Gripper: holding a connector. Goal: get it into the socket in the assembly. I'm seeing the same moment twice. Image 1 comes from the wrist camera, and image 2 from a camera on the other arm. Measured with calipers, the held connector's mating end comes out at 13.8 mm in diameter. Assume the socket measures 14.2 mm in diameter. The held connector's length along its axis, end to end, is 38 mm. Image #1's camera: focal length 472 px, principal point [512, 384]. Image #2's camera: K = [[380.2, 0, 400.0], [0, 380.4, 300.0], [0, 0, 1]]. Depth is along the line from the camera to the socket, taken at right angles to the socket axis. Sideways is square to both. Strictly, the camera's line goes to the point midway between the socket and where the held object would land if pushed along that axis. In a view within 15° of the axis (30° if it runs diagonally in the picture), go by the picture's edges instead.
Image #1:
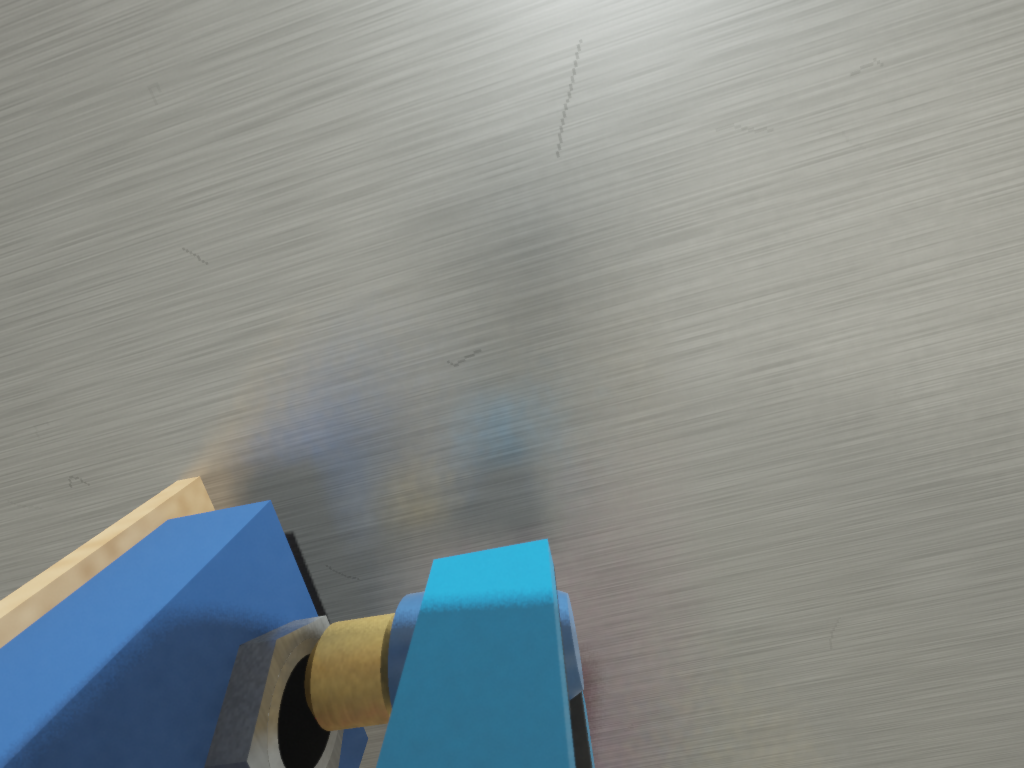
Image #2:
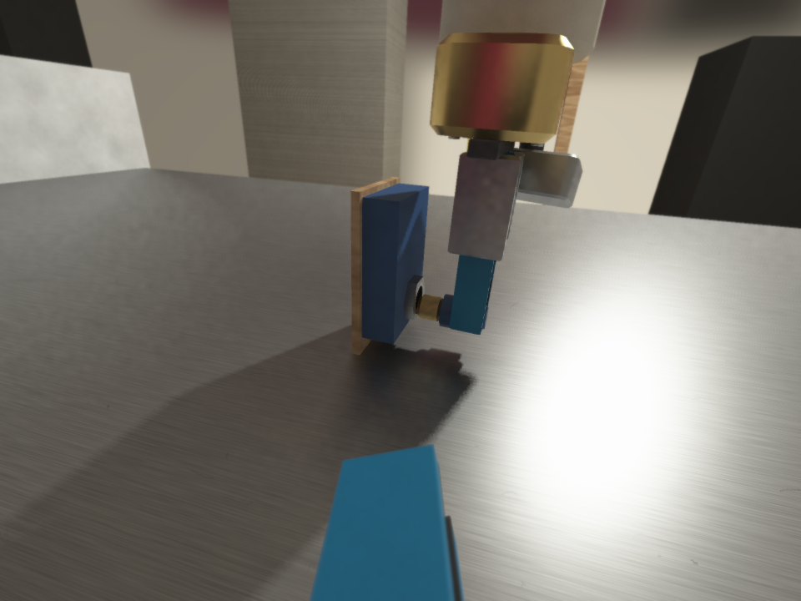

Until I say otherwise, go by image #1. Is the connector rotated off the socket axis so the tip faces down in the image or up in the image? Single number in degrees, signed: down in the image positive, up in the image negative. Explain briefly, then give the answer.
Tip at [322, 675]
30 mm back along its center line: [520, 647]
If it were straight, that would be at [520, 645]
The difference has a component of 1.7 px down in the image
At about 8.01 px/mm, that's 1.7 / 8.01 = 0.2 mm
Its back end leans asin(0.2 / 30) = 0° that way
Answer: 0

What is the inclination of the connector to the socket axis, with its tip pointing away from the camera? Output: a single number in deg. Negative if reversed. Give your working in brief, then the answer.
If it were straight, the connector would be seen about 61° from end-on
It's seen about 61° from end-on
Its back end leans 61 - 61 = 0°
Answer: 0

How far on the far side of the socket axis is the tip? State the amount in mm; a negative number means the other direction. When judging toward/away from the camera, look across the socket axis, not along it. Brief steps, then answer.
Image #1: tip at [322, 675], socket at [308, 711]
Image #2: tip at [419, 305], socket at [419, 298]
Let g be the gap along the axis, d the offset away from image #1's camera, and s the offset downward in image #1
s ≈ -4.1 mm
In image #1 it looks 1.5 mm out along the axis: 0.86 g + 0.5 d + 0.01 s = 1.5
In image #2 it looks 4.1 mm across the axis (down is positive): 0.93 d - 0.36 s = 4.1
Solving: g = 0.2 mm, d = 2.8 mm
Answer: +2.8

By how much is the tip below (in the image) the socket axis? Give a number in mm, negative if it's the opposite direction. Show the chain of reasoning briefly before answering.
Tip at [322, 675], socket at [308, 711]
Gap along the axis ≈ 0.2 mm
Pushed straight in, it lands at [321, 675]
Its miss has a component of 34.1 px up in the image
Scale that way ≈ 8.26 px/mm
Offset = 34.1 / 8.26 = 4.1 mm
Answer: -4.1
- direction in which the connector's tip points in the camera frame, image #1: [-0.98, 0.19, 0.09]
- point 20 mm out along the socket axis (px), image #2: [454, 304]
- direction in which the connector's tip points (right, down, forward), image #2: [-0.94, -0.18, 0.28]
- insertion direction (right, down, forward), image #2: [-0.95, -0.18, 0.27]
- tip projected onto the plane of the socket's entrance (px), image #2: [418, 305]
